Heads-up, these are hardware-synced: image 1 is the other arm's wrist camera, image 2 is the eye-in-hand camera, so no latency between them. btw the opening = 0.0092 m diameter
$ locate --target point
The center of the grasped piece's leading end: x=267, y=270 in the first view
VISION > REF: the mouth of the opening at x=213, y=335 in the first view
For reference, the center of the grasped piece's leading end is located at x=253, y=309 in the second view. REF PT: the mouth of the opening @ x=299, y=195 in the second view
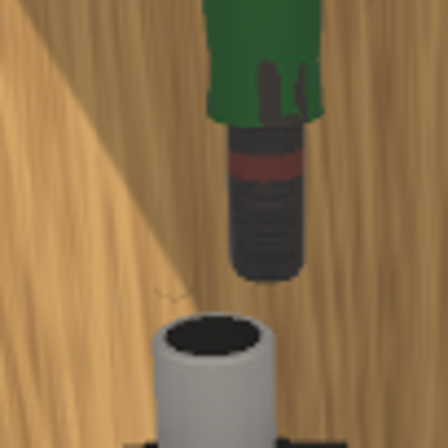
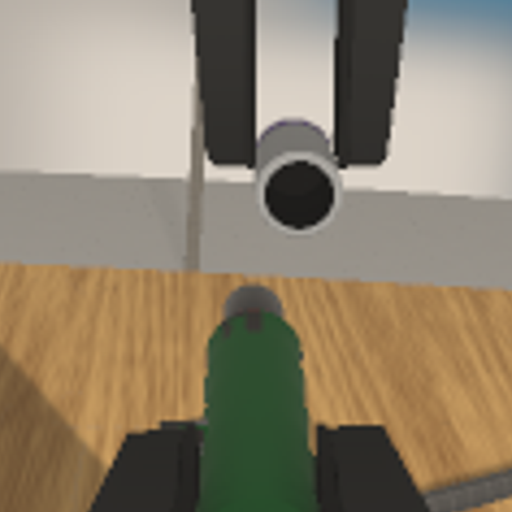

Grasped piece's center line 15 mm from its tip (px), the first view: x=265, y=137
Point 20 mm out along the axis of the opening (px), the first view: x=207, y=137
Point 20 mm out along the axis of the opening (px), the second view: x=306, y=236
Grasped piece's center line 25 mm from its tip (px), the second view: x=254, y=377
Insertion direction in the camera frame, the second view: [0.05, -0.38, 0.92]
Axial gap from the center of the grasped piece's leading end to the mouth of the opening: 0.2 mm
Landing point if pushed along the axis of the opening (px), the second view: x=253, y=309
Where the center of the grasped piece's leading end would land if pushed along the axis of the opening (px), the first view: x=267, y=272
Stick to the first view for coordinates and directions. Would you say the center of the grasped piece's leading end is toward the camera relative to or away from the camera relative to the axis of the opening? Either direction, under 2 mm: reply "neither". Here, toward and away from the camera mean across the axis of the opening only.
Away
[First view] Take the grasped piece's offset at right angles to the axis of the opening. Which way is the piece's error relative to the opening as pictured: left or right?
Right
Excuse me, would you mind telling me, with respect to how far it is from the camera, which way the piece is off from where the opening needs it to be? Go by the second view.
Too far from the camera
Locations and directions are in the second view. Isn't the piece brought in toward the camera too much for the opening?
No
